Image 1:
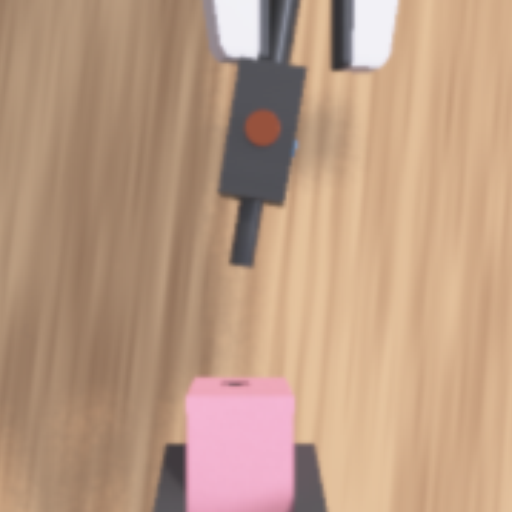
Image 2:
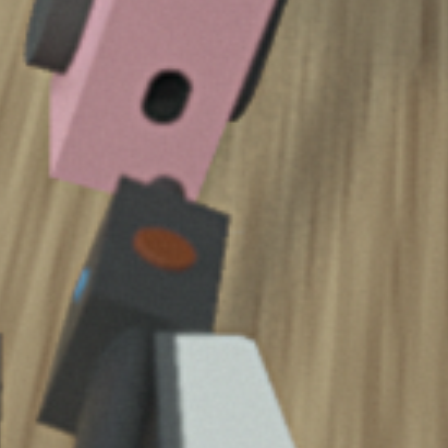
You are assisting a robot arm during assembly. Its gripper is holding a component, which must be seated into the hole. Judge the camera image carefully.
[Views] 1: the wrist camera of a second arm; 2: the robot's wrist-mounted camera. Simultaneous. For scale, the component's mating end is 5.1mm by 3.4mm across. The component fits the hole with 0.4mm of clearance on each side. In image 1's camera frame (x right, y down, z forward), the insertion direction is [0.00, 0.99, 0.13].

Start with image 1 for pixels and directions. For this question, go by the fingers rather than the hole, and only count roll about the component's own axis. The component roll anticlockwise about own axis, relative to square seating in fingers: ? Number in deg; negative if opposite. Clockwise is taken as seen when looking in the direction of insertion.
-19

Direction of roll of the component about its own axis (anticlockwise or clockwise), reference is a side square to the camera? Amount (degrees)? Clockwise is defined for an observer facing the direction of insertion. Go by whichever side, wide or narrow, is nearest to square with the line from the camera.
Unclear from this view: somewhere between 21° clockwise and 15° anticlockwise. I'd look again from closer, or from another side.

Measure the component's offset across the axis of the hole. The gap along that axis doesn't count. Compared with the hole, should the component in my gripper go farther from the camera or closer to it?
It should go closer to the camera.

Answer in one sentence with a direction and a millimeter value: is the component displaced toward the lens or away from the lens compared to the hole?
It is displaced 1.4 mm away from the lens.

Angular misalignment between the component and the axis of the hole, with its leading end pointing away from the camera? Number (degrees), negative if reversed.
0

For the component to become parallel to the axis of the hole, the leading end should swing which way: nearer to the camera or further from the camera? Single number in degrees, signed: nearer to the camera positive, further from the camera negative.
0

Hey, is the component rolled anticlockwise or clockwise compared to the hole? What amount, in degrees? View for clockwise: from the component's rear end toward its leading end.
clockwise, 1°

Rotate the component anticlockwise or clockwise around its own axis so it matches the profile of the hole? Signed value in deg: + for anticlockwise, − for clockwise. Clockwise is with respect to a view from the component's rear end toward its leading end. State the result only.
+1

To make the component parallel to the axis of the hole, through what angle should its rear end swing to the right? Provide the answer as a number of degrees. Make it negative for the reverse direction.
-9
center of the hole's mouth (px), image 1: [234, 383]
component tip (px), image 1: [240, 266]
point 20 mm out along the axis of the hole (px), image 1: [234, 236]
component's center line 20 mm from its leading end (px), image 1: [265, 119]
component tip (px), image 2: [162, 200]
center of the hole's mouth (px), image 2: [166, 97]
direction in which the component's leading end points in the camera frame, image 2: [0.14, -0.40, 0.91]
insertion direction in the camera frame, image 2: [-0.01, -0.45, 0.89]
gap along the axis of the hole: 16.0 mm
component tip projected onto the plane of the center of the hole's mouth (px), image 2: [152, 107]
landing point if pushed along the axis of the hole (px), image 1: [240, 382]

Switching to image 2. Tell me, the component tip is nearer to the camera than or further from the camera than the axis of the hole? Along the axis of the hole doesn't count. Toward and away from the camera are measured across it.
further
